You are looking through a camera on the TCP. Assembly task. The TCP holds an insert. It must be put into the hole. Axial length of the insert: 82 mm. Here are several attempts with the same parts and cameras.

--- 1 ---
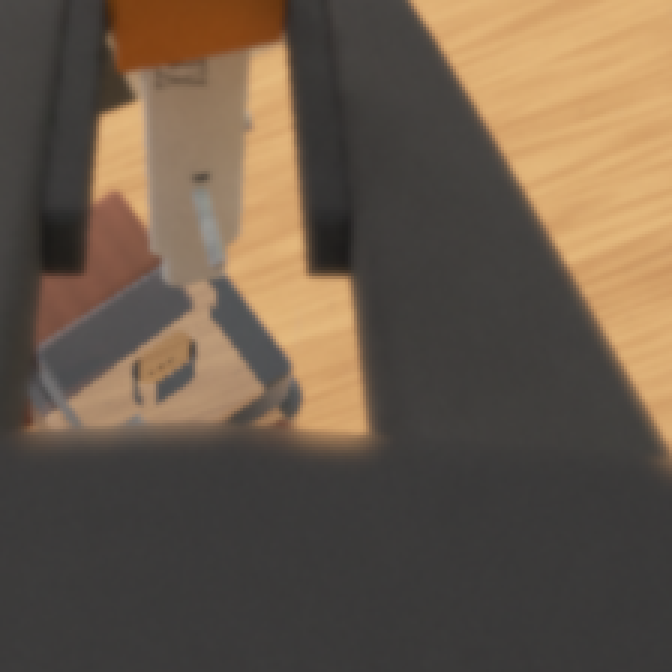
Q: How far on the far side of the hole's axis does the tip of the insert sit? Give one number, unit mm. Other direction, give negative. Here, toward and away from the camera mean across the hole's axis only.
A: 4.3
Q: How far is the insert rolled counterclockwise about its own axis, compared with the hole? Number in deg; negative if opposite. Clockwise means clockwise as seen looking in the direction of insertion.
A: -22
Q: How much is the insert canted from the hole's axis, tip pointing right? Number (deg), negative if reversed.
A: 1
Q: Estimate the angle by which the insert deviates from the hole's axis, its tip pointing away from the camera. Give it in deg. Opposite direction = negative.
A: -2

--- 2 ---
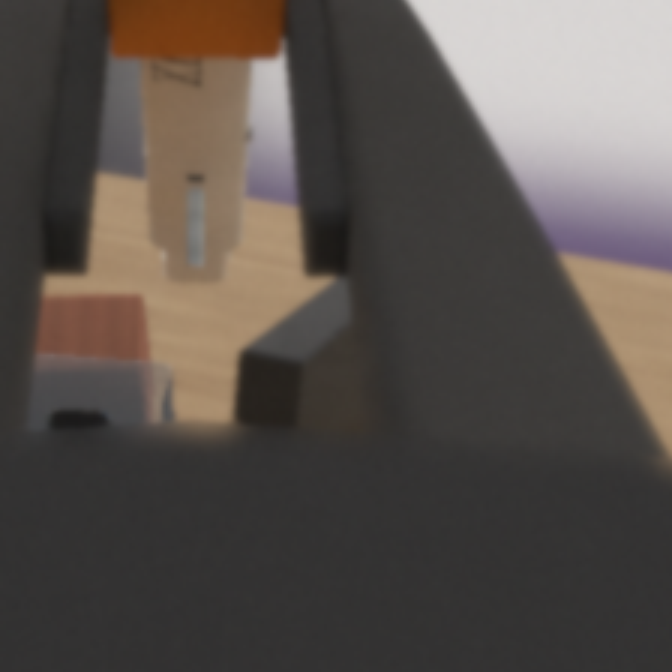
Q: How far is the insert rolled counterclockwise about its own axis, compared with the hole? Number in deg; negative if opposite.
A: 0
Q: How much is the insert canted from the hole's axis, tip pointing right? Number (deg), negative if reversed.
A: 7
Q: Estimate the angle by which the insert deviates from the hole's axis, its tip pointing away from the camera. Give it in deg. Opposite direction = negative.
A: 10

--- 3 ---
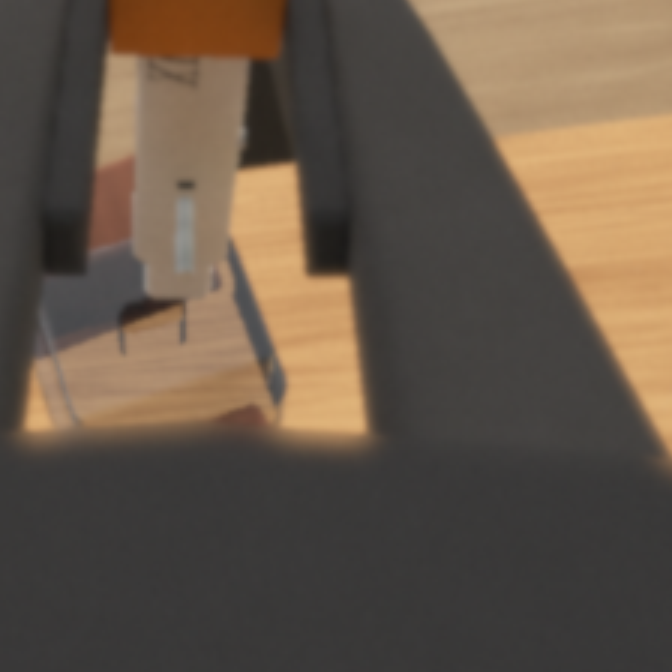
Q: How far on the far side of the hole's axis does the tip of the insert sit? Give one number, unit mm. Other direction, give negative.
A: -1.2
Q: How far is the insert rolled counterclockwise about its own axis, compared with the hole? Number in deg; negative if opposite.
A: -19
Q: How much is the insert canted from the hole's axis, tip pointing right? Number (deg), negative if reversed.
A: -2
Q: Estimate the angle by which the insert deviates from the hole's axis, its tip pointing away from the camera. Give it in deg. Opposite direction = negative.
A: -2

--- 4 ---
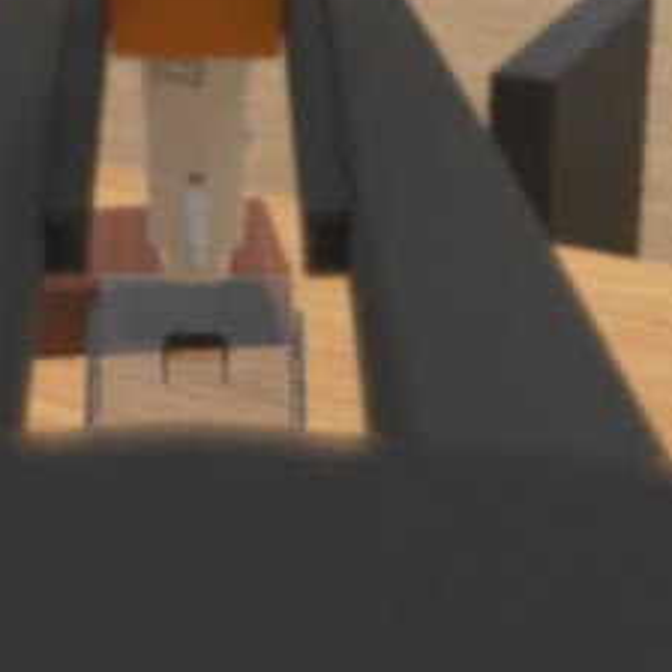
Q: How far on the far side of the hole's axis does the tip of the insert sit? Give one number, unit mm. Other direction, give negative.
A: 0.0
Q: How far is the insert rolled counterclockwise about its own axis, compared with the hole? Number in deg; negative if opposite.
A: 0
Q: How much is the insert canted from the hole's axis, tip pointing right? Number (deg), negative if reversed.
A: 0
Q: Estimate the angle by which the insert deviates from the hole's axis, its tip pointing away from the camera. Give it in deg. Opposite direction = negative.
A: 0

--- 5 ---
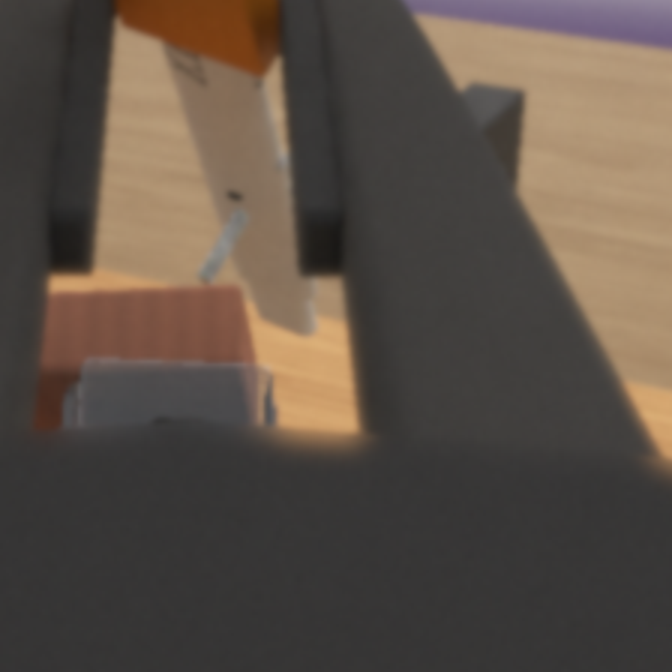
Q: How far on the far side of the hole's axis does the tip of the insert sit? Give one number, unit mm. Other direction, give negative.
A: 2.6
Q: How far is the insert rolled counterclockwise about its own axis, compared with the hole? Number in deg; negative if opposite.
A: -29
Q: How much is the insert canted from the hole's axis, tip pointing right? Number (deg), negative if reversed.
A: 15
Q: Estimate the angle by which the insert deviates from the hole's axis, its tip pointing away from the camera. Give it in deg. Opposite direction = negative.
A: 0

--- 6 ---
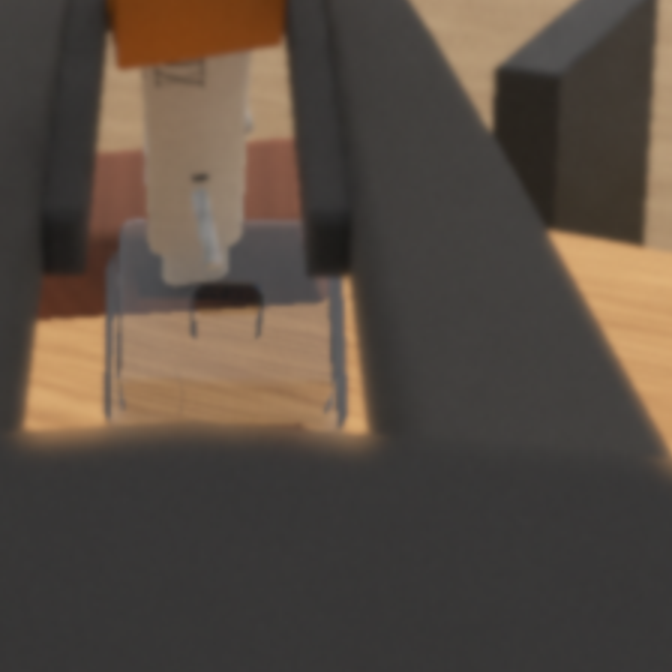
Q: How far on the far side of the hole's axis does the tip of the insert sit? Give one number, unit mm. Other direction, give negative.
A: 2.0
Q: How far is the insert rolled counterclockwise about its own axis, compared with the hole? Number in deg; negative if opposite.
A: 10
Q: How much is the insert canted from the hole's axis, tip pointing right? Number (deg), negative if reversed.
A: 0
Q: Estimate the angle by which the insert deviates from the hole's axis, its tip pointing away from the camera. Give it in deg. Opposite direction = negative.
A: 0
